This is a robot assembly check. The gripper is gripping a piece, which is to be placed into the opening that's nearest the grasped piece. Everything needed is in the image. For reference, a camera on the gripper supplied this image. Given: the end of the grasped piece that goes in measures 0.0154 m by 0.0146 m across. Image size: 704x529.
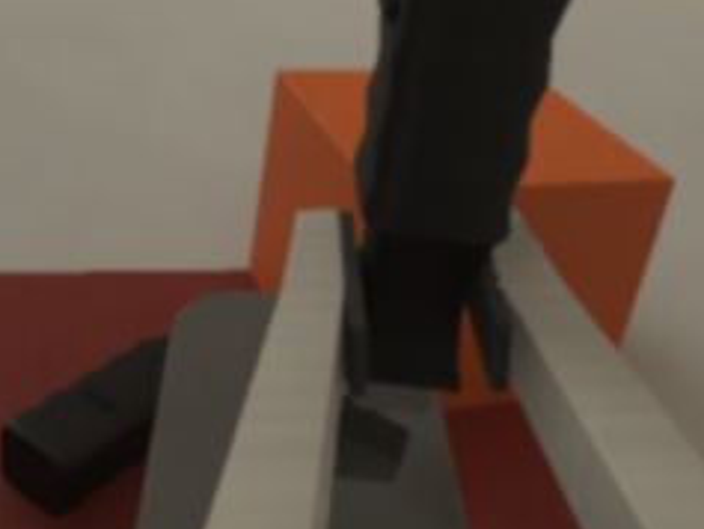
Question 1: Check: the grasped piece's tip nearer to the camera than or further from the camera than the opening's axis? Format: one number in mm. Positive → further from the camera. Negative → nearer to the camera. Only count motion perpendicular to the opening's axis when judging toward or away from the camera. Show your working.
Tip at (386, 380), opening at (349, 438)
Gap along the axis ≈ 8.7 mm
Pushed straight in, it lands at (375, 430)
Its miss has a component of 14.9 px further from the camera
Scale that way ≈ 4.8 px/mm
Offset = 14.9 / 4.8 = 3.1 mm
So: 3.1
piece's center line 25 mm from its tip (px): (421, 223)
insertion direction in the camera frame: [-0.14, 0.90, 0.41]
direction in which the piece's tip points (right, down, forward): [-0.14, 0.90, 0.41]
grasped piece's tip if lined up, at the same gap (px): (359, 388)
